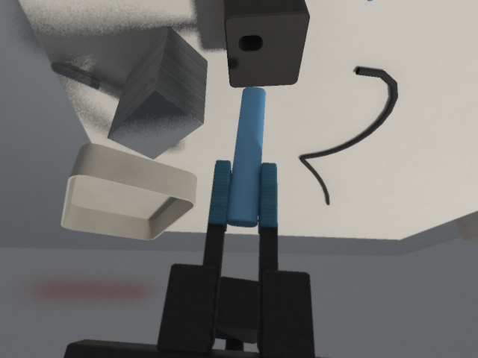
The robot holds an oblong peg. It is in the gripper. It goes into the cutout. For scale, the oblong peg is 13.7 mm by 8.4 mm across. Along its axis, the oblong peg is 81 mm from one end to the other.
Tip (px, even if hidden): x=254, y=92
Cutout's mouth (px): x=250, y=43
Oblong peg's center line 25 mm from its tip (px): x=251, y=124
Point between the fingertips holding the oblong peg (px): x=245, y=168
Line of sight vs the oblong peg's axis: 40°
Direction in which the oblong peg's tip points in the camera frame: [0.10, -0.86, 0.49]
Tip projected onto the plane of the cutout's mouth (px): x=251, y=61
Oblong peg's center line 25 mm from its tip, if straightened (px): x=256, y=124
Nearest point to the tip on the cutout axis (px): x=253, y=74
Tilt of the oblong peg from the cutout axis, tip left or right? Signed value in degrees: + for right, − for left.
7
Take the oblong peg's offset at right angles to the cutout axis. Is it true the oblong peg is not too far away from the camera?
No
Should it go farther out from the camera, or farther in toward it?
Farther in toward the camera, 11.8 mm.
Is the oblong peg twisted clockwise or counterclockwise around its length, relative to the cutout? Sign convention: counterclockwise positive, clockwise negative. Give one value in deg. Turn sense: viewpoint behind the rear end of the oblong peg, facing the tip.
-3
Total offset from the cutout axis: 11.8 mm
